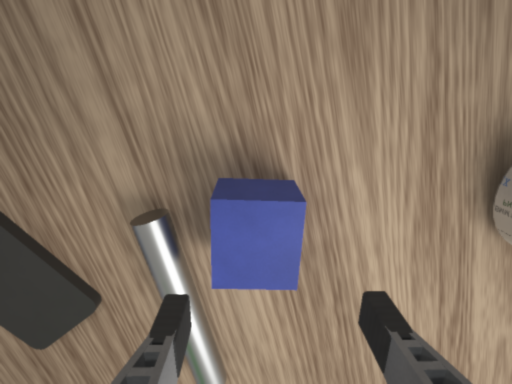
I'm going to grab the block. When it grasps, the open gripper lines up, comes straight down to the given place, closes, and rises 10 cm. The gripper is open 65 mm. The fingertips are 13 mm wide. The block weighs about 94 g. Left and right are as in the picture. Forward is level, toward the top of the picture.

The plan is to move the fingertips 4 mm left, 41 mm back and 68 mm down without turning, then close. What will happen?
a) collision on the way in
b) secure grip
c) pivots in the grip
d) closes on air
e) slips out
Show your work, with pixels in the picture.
Open fingertips: (209, 286) and (307, 284)
Their height above the table: 17 mm
Way in: clear.
Between the pads: nothing. They close 7 mm to the side of it.
Answer: d
